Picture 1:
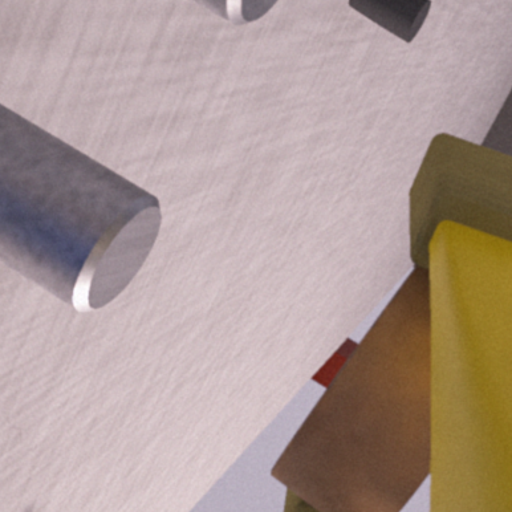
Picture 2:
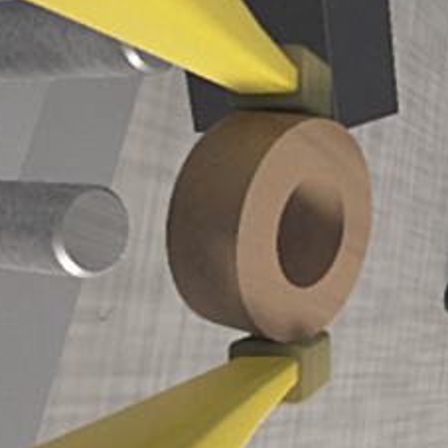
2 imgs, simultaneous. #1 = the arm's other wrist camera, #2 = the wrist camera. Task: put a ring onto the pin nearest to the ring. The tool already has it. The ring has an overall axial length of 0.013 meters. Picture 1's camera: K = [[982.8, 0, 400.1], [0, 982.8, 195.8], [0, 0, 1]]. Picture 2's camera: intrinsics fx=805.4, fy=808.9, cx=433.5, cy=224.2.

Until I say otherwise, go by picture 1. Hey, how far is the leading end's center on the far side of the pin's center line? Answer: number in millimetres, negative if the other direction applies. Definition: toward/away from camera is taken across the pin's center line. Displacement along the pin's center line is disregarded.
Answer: 0
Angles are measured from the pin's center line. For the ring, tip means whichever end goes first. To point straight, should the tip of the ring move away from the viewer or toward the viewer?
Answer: away
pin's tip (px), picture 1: (125, 257)
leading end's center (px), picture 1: (358, 349)
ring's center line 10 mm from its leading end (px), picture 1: (427, 400)
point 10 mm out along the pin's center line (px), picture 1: (195, 300)
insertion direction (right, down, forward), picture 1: [-0.86, -0.50, 0.12]
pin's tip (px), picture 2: (96, 231)
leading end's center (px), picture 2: (244, 218)
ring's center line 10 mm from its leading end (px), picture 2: (295, 228)
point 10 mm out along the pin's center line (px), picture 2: (139, 234)
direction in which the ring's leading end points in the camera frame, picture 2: [-0.88, -0.16, 0.44]
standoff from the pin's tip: 29 mm
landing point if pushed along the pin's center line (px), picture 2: (112, 209)
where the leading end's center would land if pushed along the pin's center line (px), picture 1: (149, 223)
